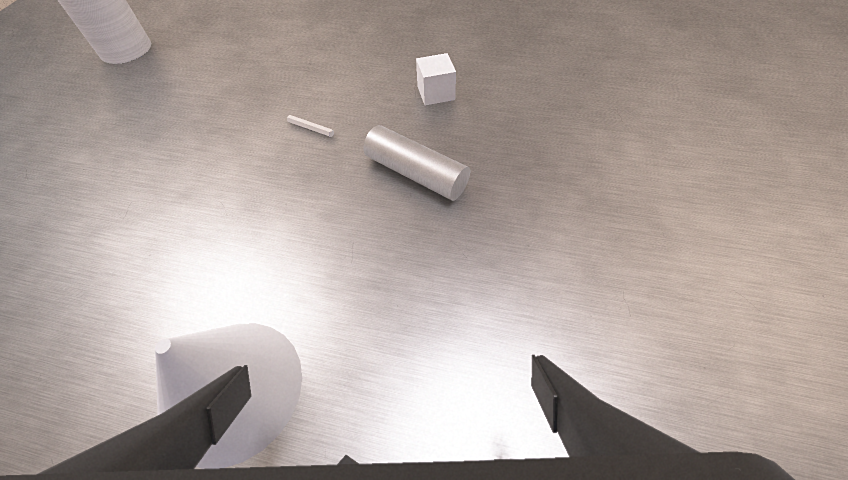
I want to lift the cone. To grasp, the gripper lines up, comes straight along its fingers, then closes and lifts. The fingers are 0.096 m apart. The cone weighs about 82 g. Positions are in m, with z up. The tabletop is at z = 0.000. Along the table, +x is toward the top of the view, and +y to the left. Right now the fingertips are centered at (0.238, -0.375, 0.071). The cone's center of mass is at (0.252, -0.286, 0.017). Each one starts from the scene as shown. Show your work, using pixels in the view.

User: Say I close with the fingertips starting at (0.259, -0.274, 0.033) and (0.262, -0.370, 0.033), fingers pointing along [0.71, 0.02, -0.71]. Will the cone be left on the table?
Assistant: Open fingertips: (178, 354) and (389, 346)
Their height above the table: 0.033 m
Way in: a finger hits the cone at (158, 382).
Answer: Yes.

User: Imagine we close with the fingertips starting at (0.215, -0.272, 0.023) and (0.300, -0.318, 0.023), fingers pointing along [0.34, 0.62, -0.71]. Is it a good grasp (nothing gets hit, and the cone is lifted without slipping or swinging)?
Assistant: Open fingertips: (151, 466) and (295, 283)
Their height above the table: 0.023 m
Way in: clear.
The fingers overlap it by 0.019 m from their tips.
They meet a corner or a slope.
That's too steep for friction to hold.
Answer: No.
